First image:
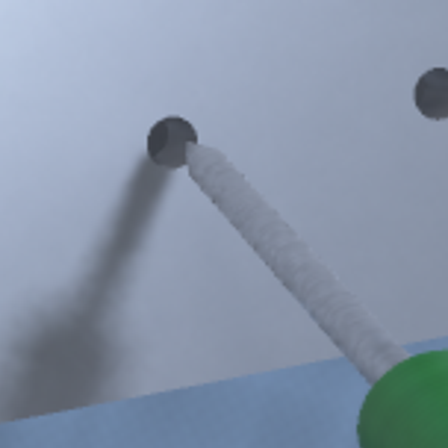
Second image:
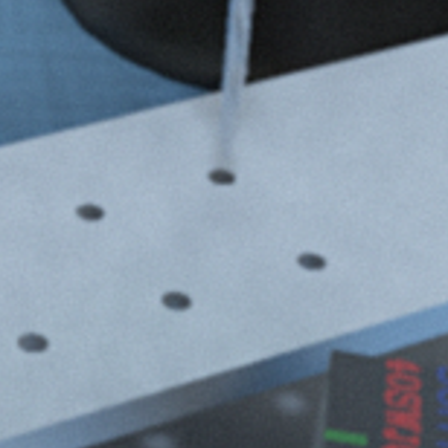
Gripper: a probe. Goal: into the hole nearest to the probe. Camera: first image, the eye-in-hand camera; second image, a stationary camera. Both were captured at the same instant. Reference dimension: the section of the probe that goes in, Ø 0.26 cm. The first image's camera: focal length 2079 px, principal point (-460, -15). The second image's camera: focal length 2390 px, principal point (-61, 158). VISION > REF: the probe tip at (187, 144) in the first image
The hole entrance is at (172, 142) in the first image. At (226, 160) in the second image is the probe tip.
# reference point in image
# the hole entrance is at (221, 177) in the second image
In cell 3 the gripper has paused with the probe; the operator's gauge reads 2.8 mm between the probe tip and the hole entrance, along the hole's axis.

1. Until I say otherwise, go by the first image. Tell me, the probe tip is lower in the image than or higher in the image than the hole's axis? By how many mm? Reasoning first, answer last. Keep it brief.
Leading end at (187, 144), hole at (172, 142)
Gap along the axis ≈ 2.8 mm
Pushed straight in, it lands at (170, 138)
Its miss has a component of 3.3 px toward the top of the picture
Scale that way ≈ 14.54 px/mm
Offset = 3.3 / 14.54 = 0.2 mm
=> higher, 0.2 mm
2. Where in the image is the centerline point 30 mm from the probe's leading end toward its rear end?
(373, 351)
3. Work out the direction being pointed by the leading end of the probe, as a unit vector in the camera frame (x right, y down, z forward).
[-0.03, -0.30, 0.95]
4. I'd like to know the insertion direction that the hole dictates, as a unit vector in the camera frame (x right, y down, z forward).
[-0.11, -0.05, 0.99]
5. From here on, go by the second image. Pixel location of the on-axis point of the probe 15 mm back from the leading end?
(237, 46)
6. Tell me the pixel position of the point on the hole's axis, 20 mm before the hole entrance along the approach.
(243, 43)
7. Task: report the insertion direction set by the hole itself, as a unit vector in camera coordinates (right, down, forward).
[-0.06, 0.83, 0.56]
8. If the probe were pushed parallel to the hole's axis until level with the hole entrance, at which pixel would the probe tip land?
(223, 178)
